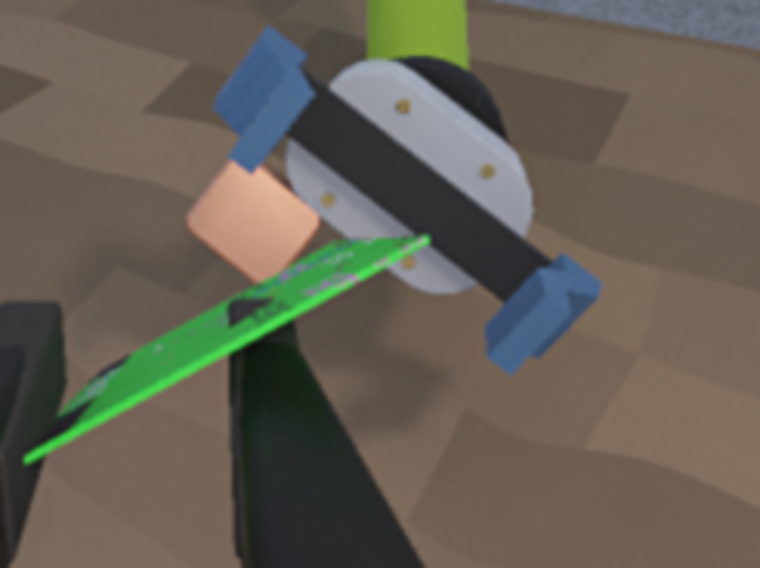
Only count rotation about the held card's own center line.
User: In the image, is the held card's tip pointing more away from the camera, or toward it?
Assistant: Away
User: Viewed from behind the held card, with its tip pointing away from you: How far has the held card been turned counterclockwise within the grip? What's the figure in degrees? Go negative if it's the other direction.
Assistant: 28
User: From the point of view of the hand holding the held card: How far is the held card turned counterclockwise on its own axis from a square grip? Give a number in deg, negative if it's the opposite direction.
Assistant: 28
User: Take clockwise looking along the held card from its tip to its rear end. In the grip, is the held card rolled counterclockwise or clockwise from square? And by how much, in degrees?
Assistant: Clockwise, 28 deg
